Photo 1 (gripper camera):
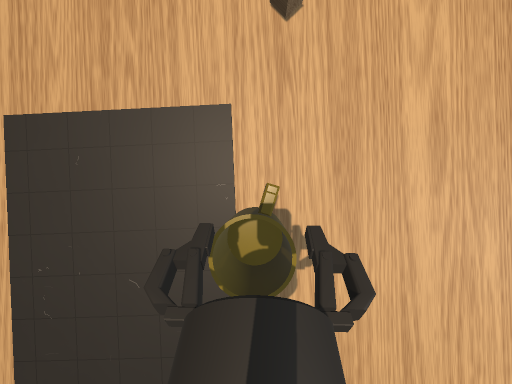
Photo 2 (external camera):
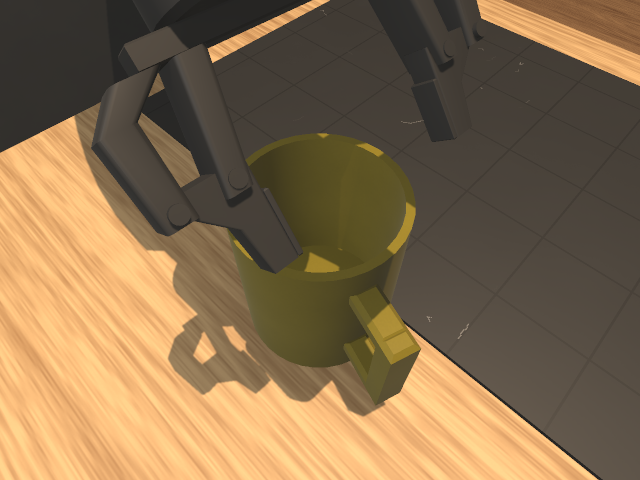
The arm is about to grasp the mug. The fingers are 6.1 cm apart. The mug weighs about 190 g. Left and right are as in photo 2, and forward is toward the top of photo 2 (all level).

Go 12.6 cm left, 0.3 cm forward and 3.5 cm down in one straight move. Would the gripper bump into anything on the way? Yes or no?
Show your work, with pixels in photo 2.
Path of the gripper's tip: (375, 190) to (7, 249)
Height above the table: 11.7 cm to 8.2 cm
Nothing is in the way.
Answer: No
